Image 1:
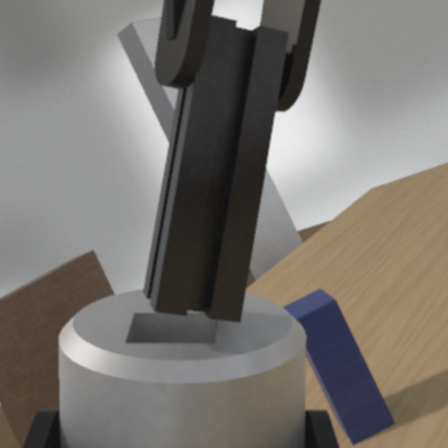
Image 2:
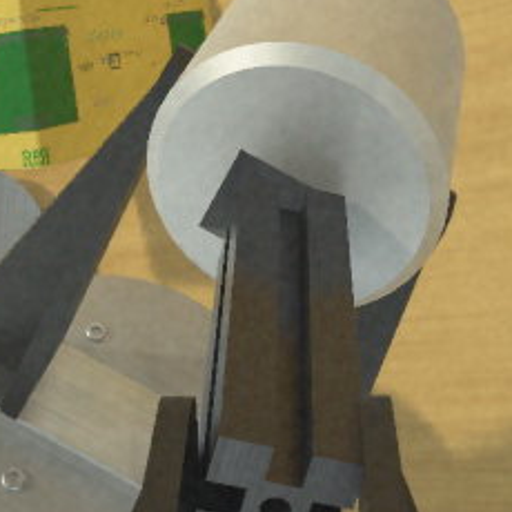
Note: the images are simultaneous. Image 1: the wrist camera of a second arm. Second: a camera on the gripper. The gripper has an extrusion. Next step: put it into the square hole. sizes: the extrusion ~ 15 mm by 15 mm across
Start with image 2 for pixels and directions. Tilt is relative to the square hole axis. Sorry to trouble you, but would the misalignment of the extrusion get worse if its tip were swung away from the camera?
Yes

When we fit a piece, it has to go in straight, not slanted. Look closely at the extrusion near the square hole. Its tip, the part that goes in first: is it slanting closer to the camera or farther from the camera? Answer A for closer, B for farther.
B

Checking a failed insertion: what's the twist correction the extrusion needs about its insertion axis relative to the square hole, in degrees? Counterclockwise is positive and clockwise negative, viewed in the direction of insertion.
-12°

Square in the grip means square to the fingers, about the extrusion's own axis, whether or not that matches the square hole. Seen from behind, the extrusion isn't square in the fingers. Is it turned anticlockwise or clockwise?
clockwise

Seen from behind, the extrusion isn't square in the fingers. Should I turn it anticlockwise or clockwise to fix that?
anticlockwise

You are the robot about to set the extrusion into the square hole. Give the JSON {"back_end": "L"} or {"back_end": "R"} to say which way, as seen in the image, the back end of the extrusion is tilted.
{"back_end": "R"}

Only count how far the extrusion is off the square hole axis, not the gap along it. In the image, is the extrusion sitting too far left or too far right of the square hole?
Right

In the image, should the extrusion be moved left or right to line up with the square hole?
Left
